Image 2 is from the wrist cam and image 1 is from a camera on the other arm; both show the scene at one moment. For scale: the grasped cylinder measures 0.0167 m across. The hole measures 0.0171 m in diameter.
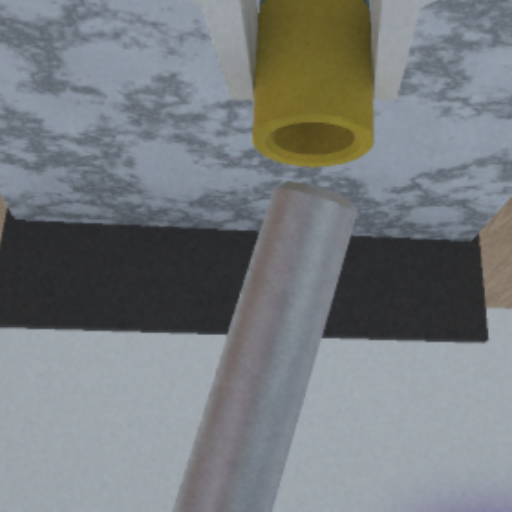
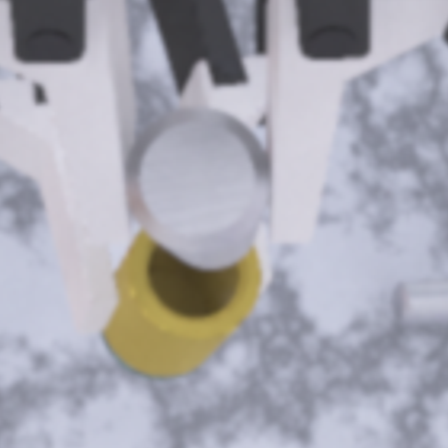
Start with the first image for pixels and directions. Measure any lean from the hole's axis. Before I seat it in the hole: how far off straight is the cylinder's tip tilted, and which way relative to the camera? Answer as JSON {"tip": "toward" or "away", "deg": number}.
{"tip": "toward", "deg": 14}
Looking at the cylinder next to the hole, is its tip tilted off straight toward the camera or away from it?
Its tip is tilted off toward the camera.
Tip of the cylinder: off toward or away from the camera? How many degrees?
Toward, 14°
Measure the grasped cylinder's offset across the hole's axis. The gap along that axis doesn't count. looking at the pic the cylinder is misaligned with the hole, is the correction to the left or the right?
to the left
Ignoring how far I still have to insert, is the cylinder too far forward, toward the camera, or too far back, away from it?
It's too far forward.
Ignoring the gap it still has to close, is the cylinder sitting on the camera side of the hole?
Yes
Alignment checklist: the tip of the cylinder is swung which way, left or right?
right
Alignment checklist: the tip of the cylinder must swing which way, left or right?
left
